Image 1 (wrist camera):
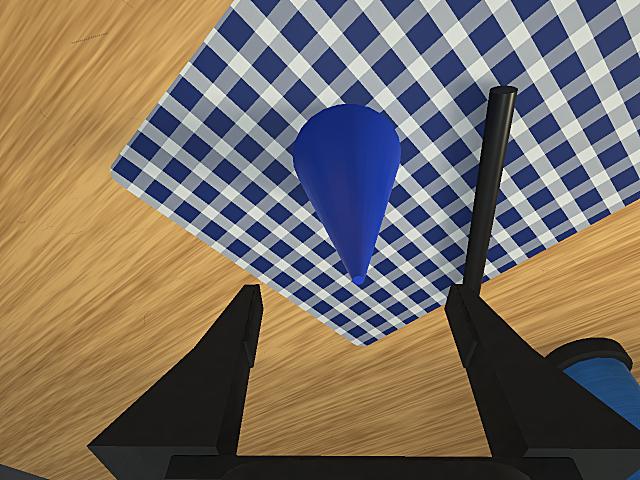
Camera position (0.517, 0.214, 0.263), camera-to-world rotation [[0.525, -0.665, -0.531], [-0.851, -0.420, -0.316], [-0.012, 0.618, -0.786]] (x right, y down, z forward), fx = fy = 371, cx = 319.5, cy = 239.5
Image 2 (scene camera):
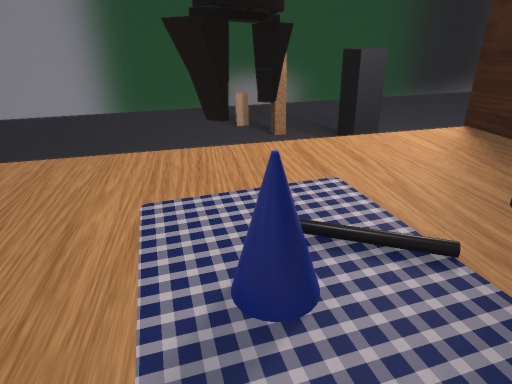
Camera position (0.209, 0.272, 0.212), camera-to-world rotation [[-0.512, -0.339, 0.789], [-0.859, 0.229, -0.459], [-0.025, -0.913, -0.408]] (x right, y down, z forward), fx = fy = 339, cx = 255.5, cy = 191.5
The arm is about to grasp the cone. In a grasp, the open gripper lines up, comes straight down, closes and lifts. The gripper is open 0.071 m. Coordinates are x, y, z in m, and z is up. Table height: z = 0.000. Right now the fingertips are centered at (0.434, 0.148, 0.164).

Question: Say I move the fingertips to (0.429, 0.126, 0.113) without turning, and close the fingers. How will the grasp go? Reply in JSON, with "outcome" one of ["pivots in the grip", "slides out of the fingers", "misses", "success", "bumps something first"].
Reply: {"outcome": "success"}

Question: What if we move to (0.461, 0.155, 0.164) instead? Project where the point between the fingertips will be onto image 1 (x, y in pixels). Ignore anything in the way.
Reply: (383, 242)

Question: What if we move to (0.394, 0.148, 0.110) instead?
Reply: (306, 266)

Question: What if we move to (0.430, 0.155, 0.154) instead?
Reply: (332, 278)

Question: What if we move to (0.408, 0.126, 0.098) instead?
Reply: (353, 252)

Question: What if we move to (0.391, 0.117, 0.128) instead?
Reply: (352, 314)

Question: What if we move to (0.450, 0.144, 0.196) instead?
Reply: (403, 351)

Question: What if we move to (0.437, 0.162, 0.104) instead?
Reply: (328, 193)
